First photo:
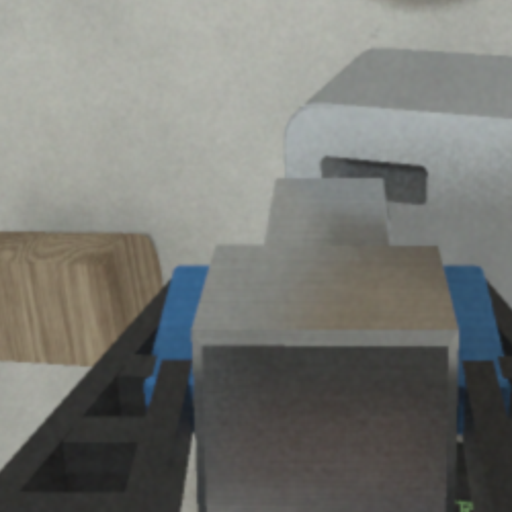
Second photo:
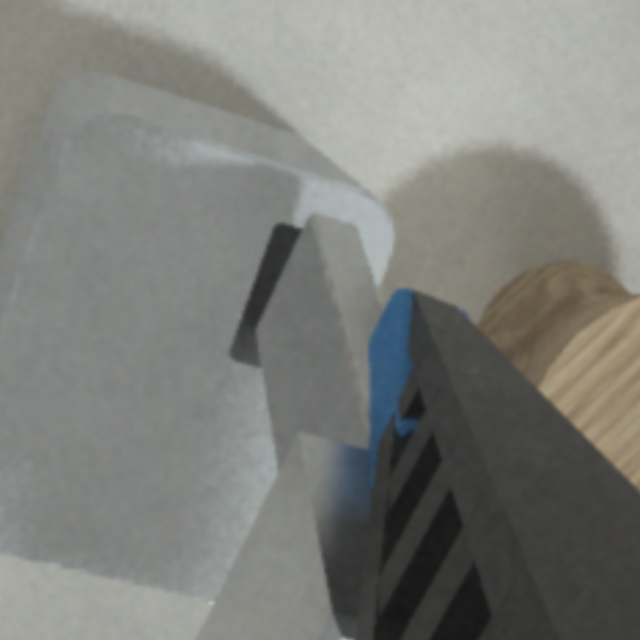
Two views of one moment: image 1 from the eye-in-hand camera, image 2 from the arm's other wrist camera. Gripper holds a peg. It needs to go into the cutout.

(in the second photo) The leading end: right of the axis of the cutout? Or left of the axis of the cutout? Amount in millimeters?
right, 2 mm
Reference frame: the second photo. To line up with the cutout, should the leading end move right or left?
left
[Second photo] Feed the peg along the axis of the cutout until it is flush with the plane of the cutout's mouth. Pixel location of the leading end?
[291, 259]
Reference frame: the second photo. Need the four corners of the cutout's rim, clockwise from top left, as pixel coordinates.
[275, 220], [327, 236], [278, 373], [226, 359]
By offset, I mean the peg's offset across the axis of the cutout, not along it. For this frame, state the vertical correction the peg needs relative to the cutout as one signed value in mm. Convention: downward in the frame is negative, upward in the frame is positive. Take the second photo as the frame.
-5 mm
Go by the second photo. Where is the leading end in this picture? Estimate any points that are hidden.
[305, 278]
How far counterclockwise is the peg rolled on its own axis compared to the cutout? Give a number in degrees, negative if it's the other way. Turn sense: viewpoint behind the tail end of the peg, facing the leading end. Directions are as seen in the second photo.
0
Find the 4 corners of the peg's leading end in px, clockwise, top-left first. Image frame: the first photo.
[278, 180], [380, 180], [380, 210], [278, 210]
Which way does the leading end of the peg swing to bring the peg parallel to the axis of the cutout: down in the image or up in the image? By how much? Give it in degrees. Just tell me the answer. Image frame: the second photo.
down, 16 degrees
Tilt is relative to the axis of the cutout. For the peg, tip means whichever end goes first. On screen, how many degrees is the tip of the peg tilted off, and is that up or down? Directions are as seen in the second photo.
16°, up
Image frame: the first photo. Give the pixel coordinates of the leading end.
[329, 195]
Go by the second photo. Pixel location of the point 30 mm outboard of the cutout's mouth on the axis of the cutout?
[335, 385]
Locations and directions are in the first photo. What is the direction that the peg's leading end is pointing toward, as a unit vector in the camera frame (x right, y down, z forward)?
[0.02, -0.17, 0.98]
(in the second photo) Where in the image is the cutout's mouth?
[277, 297]
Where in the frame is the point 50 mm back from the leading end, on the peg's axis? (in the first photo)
[326, 366]
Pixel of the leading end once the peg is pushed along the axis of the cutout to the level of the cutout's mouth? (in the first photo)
[344, 176]
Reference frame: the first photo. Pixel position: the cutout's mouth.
[373, 180]
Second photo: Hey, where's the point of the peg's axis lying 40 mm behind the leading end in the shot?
[363, 525]
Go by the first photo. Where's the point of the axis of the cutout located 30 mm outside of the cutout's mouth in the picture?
[316, 259]
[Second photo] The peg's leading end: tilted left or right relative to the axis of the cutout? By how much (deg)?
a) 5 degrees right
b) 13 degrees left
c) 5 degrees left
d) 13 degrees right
a
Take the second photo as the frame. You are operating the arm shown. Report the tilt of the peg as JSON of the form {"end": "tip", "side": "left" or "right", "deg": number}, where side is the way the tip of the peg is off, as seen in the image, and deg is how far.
{"end": "tip", "side": "right", "deg": 5}
